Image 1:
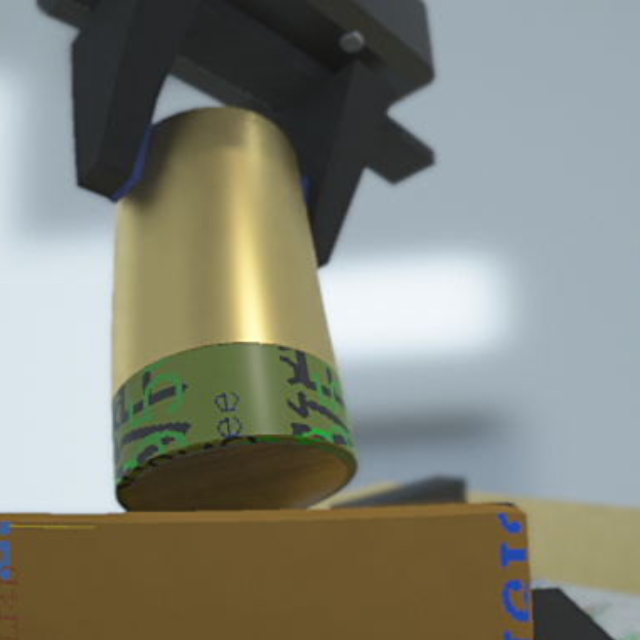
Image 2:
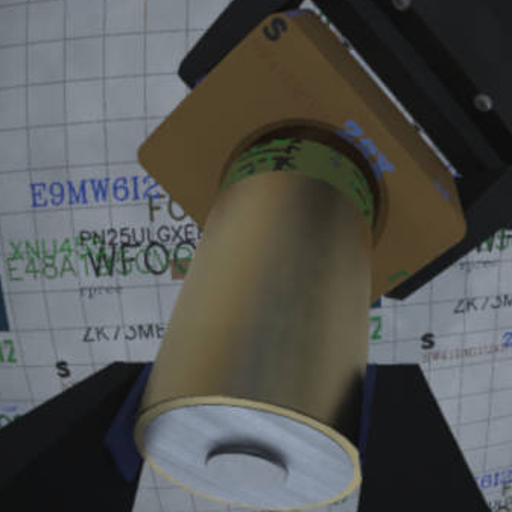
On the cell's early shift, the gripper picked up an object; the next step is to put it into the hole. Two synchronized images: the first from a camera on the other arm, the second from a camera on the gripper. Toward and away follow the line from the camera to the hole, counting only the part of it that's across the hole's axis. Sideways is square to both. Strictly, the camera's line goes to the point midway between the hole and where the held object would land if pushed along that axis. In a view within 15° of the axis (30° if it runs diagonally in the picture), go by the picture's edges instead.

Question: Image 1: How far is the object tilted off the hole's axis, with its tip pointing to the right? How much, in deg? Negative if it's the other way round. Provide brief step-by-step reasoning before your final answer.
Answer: Tip at (237, 491)
50 mm back along its center line: (210, 217)
If it were straight, that would be at (255, 181)
The difference has a component of 42.8 px to the left
At about 5.91 px/mm, that's 42.8 / 5.91 = 7.2 mm
Its rear end leans asin(7.2 / 50) = 8° that way, so its tip points to the right
Final answer: 8

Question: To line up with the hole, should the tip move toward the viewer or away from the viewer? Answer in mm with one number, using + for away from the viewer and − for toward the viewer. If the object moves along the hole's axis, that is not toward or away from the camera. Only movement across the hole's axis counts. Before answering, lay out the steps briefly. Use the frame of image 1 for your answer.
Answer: Image 1: tip at (237, 491), hole at (229, 535)
Image 2: tip at (296, 205), hole at (301, 203)
Let g be the gap along the axis, d the offset away from image 1's camera, and s the offset to the right in image 1
s ≈ 1.1 mm
In image 1 it looks 5.9 mm out along the axis: 1.0 g - 0.09 d = 5.9
In image 2 it looks 0.8 mm out along the axis: 0.4 g + 0.91 d - 0.11 s = 0.8
Solving: g = 5.8 mm, d = -1.5 mm
Final answer: 1.5

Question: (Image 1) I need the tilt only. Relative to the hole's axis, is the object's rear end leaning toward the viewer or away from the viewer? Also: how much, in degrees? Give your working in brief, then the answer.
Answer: Tip at (237, 491)
50 mm back along its center line: (210, 217)
If it were straight, that would be at (255, 181)
The difference has a component of 31.7 px away from the viewer
At about 3.44 px/mm, that's 31.7 / 3.44 = 9.2 mm
Its rear end leans asin(9.2 / 50) = 11° that way, so its tip points toward the viewer
Final answer: 11° away
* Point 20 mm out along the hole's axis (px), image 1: (233, 392)
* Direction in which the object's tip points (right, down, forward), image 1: [0.21, 0.90, -0.38]
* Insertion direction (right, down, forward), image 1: [0.03, 0.97, -0.24]
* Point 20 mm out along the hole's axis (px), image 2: (285, 242)
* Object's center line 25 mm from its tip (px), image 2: (279, 286)
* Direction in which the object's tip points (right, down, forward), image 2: [-0.01, -0.63, 0.78]
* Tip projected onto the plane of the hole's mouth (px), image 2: (300, 195)
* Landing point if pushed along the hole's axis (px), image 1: (237, 534)

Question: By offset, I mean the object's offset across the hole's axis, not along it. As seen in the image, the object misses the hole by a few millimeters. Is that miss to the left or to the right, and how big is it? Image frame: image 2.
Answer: To the left, 0.9 mm

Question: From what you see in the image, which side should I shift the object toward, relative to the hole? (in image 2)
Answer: The right
